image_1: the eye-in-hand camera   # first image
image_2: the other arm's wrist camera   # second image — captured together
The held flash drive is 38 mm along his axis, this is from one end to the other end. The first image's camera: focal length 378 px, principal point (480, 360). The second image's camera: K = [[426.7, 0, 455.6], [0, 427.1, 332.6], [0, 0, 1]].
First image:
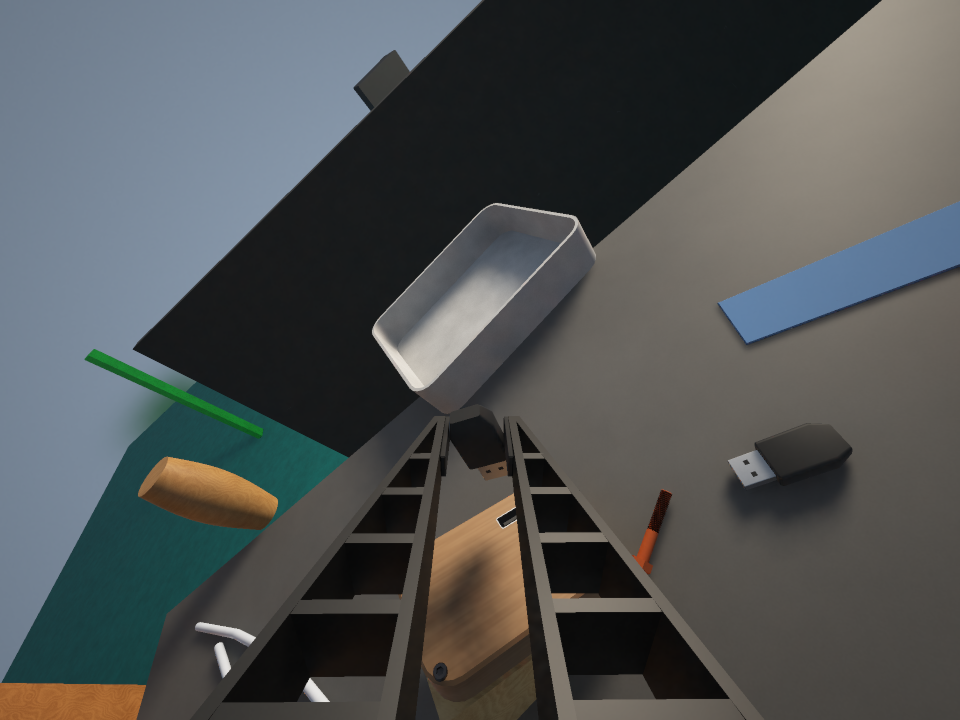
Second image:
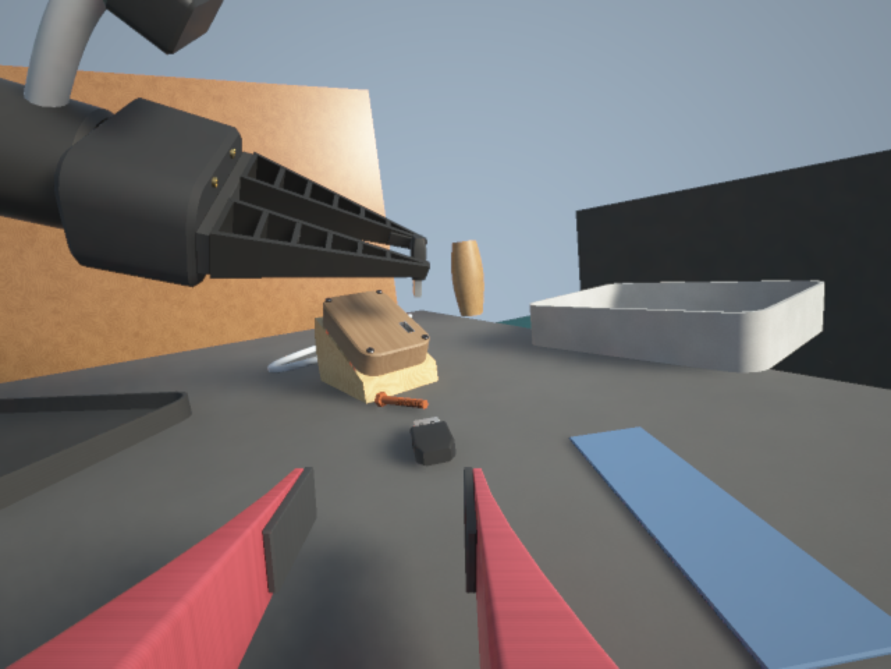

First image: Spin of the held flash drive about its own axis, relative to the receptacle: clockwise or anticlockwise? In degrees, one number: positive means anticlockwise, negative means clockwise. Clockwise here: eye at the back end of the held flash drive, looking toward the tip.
-26

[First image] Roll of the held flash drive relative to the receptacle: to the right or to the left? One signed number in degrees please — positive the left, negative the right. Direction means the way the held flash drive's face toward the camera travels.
26
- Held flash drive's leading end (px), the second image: (416, 294)
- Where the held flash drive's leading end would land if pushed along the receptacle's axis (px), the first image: (507, 508)

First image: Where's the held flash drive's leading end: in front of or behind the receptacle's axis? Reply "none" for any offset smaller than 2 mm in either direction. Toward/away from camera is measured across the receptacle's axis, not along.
Behind

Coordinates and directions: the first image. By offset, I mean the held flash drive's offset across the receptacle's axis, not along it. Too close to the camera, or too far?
Too far.
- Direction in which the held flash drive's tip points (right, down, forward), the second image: [-0.06, 0.92, 0.40]
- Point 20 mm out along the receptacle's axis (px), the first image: (505, 487)
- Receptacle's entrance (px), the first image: (512, 516)
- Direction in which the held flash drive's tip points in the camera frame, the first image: [0.35, 0.73, 0.59]
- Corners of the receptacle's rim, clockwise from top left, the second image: (398, 323), (405, 321), (414, 331), (408, 332)
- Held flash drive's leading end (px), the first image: (498, 472)

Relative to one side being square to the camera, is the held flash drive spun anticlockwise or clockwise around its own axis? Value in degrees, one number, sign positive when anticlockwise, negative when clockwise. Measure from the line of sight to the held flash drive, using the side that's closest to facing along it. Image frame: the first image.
-21
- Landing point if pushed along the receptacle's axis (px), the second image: (412, 325)

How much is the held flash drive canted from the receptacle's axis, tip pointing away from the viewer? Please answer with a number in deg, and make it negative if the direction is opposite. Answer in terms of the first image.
4

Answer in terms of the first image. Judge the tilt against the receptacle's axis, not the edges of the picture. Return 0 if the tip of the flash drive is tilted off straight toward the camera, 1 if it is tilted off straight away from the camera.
1

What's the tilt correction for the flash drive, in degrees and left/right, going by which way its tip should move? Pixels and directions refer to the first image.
10° left

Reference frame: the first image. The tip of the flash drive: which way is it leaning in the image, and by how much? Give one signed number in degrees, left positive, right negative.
-10°
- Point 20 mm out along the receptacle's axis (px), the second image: (410, 301)

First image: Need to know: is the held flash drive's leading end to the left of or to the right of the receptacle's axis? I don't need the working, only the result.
Left
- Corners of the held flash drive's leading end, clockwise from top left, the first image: (484, 471), (511, 464), (513, 474), (485, 481)
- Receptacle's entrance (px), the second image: (406, 327)
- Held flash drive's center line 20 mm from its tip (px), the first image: (481, 444)

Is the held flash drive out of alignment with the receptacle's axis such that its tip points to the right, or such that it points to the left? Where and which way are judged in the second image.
Right

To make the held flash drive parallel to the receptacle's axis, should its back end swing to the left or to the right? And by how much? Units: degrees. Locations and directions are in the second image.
6° right
